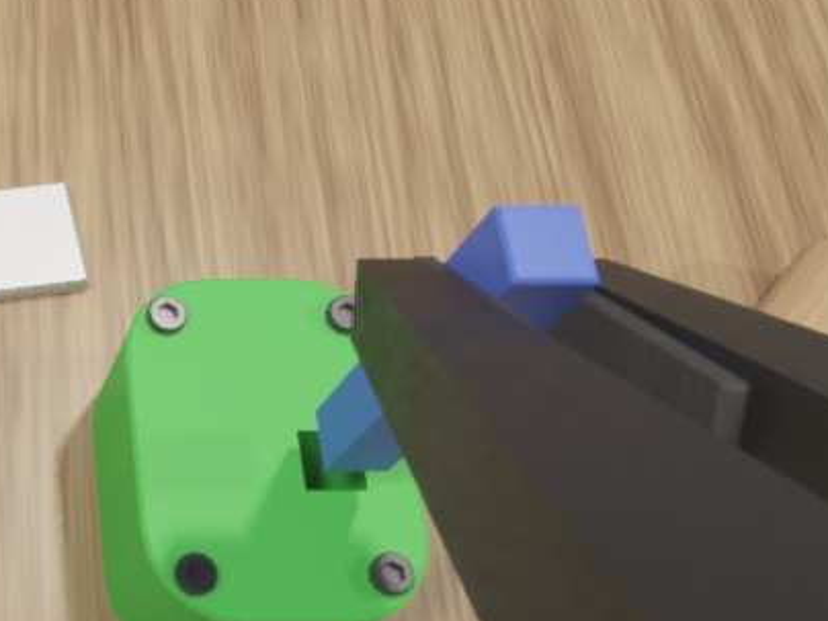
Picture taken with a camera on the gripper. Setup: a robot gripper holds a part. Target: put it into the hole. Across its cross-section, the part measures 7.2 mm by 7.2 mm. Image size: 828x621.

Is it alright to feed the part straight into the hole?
Yes. It's lined up and straight, so slide it straight in.
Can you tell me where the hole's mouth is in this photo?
(332, 460)
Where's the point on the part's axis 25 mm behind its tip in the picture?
(429, 361)
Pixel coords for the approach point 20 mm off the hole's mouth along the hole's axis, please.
(389, 402)
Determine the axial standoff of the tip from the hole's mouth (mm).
6.7
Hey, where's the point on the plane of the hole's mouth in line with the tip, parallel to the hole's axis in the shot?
(332, 460)
